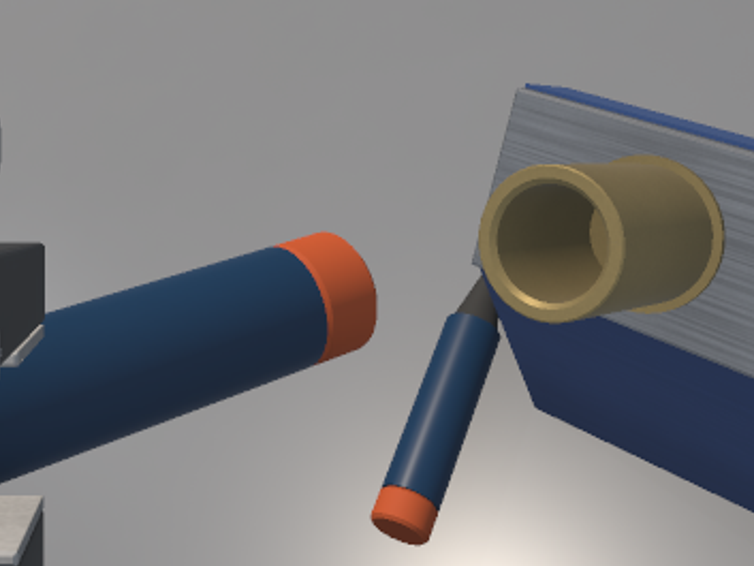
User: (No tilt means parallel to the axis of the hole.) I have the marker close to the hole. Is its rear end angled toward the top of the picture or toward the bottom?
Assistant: Bottom
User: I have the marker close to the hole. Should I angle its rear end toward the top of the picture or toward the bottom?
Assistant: Top
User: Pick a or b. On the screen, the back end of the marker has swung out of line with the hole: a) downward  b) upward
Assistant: a
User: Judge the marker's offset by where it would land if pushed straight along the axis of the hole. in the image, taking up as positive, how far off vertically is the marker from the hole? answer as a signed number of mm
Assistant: -4 mm
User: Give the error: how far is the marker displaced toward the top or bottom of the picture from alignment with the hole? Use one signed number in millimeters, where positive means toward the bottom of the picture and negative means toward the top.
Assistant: +4 mm
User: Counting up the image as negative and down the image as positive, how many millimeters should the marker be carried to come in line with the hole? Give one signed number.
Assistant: -4 mm
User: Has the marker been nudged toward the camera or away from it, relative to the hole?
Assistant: Toward it
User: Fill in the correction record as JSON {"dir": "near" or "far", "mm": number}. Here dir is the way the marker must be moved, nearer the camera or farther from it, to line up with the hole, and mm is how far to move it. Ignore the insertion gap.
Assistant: {"dir": "far", "mm": 10}
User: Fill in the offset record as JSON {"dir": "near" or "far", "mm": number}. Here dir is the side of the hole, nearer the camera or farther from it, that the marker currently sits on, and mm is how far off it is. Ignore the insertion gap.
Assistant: {"dir": "near", "mm": 10}
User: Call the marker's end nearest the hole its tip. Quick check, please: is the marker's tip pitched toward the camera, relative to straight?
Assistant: Yes
